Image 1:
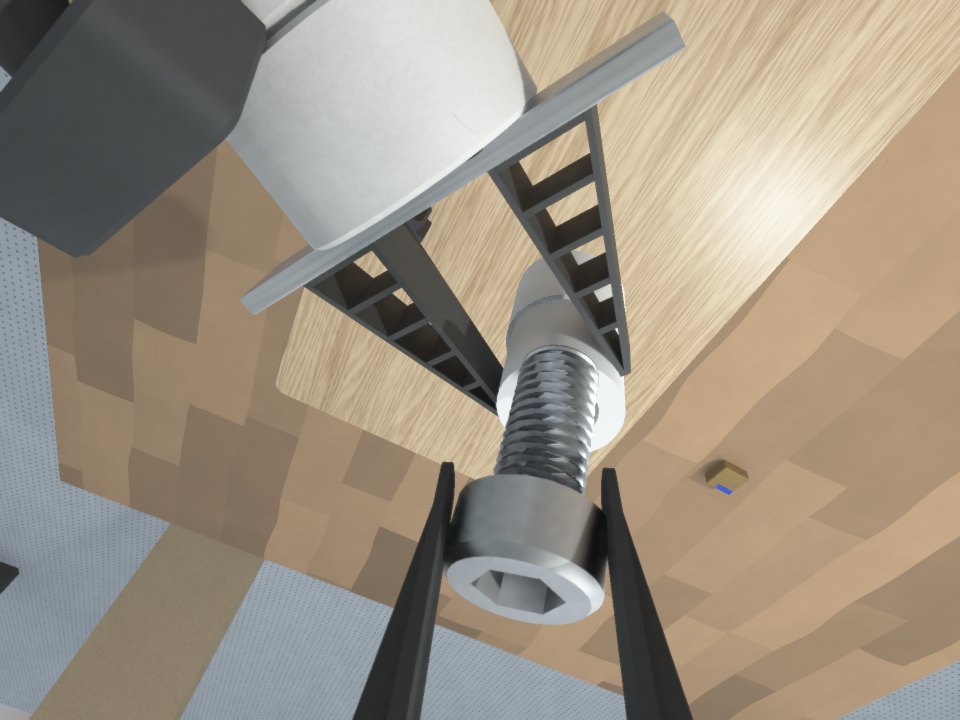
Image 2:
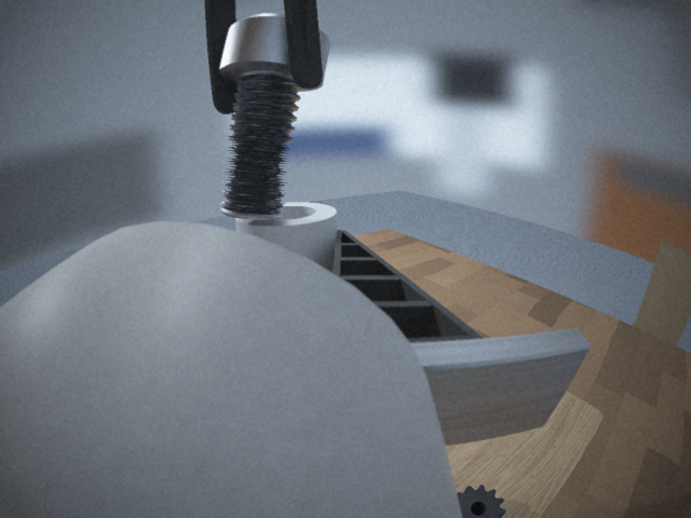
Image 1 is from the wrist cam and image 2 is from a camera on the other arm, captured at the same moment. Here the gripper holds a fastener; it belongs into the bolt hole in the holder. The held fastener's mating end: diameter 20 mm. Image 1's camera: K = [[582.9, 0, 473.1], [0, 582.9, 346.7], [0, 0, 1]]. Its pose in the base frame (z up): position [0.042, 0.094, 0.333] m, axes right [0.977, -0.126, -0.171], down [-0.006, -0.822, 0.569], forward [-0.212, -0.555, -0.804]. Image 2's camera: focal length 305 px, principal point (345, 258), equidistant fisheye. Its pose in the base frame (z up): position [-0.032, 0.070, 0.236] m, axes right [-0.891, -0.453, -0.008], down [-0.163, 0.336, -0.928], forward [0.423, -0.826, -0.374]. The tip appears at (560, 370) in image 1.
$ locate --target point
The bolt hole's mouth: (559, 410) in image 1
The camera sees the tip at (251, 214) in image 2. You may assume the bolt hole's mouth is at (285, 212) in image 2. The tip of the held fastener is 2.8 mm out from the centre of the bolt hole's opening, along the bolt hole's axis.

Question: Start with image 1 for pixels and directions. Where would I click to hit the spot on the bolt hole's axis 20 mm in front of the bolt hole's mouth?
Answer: (554, 464)
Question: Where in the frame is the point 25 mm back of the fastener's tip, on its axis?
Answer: (544, 452)
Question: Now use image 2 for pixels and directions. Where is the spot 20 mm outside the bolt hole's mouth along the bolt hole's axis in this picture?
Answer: (283, 153)
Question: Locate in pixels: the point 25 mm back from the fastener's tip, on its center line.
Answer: (262, 130)
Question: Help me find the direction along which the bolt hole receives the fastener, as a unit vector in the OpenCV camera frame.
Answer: [0.00, 0.93, 0.37]
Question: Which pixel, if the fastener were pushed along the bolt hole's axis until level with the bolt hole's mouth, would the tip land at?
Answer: (252, 223)
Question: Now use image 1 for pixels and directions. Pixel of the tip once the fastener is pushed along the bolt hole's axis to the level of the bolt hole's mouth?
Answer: (560, 364)
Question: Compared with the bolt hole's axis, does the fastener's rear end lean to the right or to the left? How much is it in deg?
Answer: left, 4°
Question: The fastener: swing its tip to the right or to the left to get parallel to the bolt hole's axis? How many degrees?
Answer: left, 4°
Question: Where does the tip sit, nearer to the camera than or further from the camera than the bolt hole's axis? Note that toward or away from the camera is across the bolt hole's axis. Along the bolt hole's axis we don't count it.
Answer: nearer
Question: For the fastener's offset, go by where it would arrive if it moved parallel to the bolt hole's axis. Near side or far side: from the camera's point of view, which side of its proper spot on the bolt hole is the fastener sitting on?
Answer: Near side
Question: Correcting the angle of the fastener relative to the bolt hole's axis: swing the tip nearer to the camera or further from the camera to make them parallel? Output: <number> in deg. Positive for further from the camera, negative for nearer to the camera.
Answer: 10
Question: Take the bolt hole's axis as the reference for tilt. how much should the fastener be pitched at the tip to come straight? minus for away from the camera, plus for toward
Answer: -10°
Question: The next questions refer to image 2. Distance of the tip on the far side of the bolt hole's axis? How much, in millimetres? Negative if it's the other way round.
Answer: -10.9
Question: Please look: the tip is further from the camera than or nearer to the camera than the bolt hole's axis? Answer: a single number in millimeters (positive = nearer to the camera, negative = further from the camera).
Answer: 10.9
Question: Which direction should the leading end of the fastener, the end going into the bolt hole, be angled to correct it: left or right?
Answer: right
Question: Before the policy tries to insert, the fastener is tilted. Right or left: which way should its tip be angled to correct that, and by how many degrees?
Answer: Right, 10 degrees
